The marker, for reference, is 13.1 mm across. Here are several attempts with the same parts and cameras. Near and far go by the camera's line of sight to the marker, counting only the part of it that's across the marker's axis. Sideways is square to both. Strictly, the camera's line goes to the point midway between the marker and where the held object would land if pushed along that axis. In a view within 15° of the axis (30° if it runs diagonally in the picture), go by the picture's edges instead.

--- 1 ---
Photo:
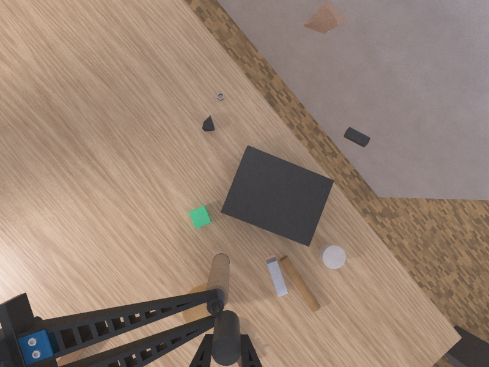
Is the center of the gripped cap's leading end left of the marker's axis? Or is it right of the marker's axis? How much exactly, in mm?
8.6 mm right
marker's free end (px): [214, 313]
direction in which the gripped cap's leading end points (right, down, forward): [-0.04, 0.01, 1.00]

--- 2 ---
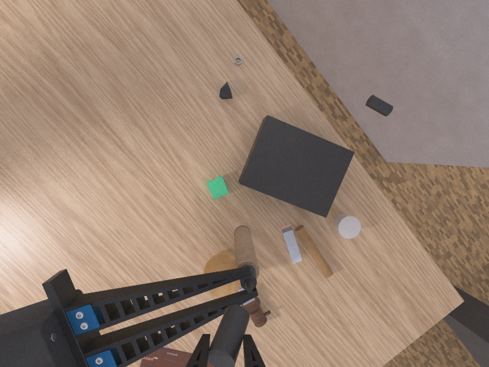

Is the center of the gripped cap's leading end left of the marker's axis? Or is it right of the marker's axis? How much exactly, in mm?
9.0 mm left
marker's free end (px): [249, 290]
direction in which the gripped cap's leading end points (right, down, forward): [0.28, -0.38, 0.88]

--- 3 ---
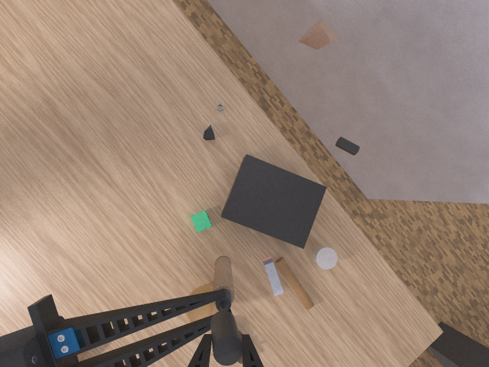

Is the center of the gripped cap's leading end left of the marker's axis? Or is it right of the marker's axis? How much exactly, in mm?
0.5 mm left
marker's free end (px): [223, 310]
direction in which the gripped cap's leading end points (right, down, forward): [-0.15, 0.01, 0.99]

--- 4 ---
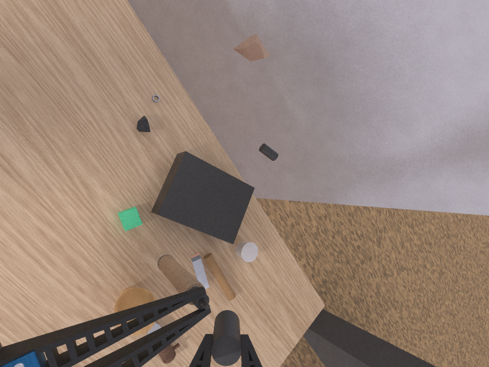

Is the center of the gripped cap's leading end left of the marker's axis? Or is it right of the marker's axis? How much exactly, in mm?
2.4 mm right
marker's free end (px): [207, 307]
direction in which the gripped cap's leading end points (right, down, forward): [-0.04, 0.00, 1.00]

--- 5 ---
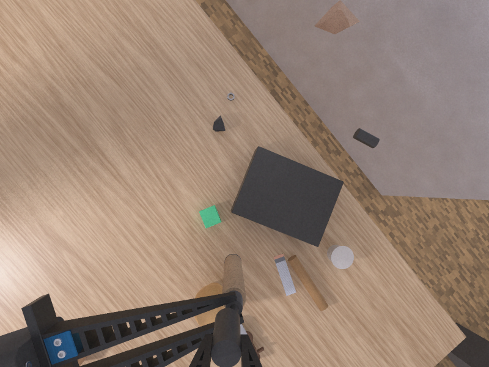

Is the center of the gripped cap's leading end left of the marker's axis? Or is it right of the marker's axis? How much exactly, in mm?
4.4 mm left
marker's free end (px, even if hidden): [234, 316]
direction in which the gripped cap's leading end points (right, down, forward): [-0.02, -0.11, 0.99]
